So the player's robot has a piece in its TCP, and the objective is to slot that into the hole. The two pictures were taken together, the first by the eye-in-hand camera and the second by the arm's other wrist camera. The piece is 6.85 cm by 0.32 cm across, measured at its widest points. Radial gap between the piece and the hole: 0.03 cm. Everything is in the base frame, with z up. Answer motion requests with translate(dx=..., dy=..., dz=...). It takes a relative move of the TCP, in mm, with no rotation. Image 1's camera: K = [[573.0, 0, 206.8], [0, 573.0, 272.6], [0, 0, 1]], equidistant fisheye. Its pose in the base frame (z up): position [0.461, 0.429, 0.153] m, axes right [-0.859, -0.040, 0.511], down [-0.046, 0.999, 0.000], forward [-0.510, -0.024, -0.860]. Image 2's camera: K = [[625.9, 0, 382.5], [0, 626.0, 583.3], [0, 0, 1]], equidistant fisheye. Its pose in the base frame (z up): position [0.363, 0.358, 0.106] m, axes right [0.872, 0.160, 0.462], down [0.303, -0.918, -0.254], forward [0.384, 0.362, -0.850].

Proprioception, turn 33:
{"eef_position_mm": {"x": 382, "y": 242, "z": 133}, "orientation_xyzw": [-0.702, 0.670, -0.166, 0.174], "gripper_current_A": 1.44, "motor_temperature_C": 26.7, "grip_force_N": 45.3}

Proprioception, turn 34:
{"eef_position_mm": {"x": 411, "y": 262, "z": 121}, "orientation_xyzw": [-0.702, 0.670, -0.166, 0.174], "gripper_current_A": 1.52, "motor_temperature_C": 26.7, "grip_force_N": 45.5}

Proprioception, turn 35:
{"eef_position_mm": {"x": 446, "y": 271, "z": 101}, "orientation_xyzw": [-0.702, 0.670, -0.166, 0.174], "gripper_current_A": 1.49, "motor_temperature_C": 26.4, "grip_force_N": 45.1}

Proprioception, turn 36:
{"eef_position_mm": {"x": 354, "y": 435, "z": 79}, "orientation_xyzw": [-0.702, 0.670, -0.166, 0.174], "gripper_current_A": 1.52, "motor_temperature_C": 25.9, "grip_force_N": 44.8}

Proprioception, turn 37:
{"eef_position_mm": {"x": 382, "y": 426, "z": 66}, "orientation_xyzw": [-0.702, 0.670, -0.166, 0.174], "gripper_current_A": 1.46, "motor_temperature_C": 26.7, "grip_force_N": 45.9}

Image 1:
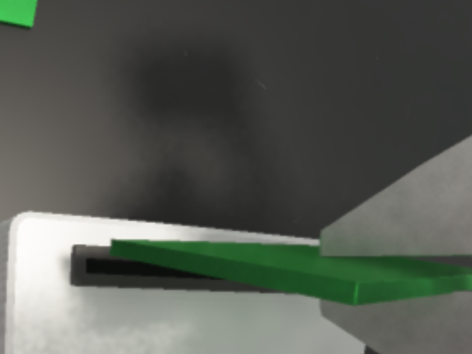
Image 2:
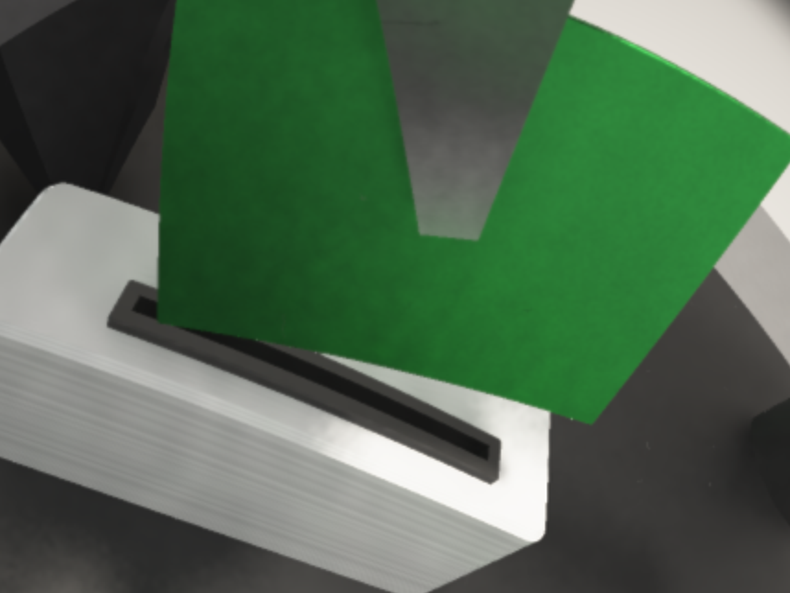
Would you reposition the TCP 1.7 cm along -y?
translate(dx=0, dy=-17, dz=0)
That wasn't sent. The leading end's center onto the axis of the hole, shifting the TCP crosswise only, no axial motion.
translate(dx=-5, dy=5, dz=0)
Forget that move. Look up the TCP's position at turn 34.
{"x": 411, "y": 262, "z": 121}
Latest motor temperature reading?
26.7 C
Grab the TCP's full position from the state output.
{"x": 382, "y": 426, "z": 66}
